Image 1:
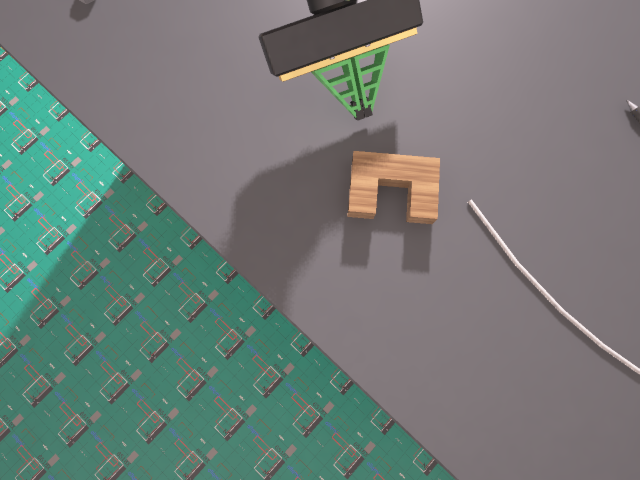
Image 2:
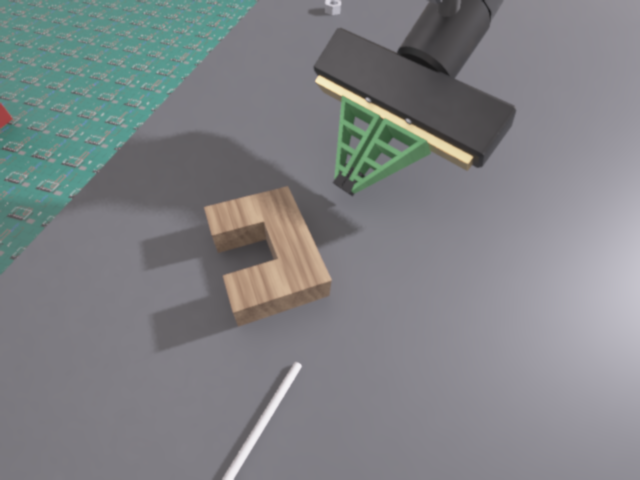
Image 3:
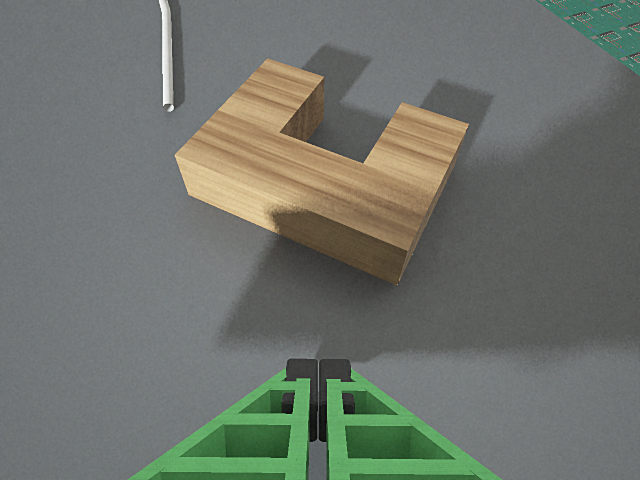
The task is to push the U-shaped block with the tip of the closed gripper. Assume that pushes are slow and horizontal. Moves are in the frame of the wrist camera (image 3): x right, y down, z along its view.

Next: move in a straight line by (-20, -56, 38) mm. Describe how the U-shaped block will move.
It slides, and turns clockwise by about 20° (seen from above).

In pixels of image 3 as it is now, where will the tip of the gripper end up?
(260, 178)

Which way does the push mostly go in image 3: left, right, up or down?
up
